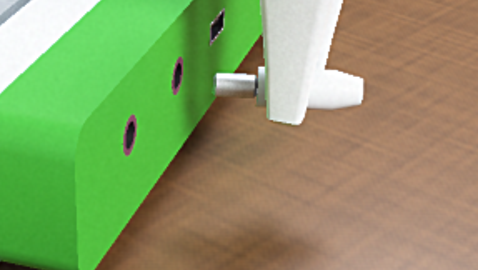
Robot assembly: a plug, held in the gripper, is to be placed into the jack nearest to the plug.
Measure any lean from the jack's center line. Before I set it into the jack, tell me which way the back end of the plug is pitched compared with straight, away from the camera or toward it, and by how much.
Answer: Away from the camera by 13°

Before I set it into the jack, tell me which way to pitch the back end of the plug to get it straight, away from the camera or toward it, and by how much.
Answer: Toward the camera by 13°

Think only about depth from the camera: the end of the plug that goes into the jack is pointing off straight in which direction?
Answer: Toward the camera

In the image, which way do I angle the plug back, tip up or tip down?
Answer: Tip up

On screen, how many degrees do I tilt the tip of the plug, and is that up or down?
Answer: 6°, up

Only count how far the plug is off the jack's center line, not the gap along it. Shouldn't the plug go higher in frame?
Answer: Yes
